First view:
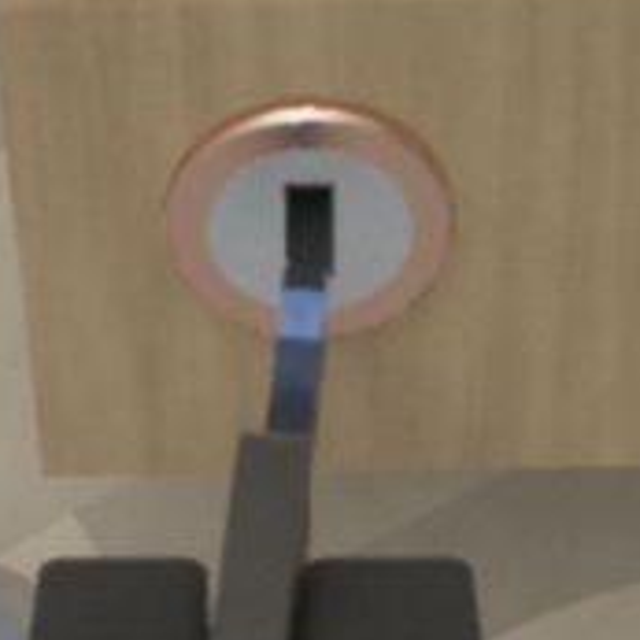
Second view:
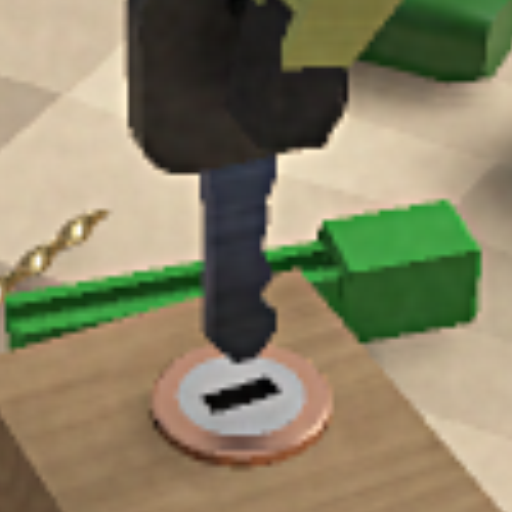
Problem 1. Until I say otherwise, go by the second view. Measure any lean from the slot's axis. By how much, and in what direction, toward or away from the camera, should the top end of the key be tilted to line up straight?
5° toward the camera

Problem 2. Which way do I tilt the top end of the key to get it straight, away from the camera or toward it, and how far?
Toward the camera, 5 degrees
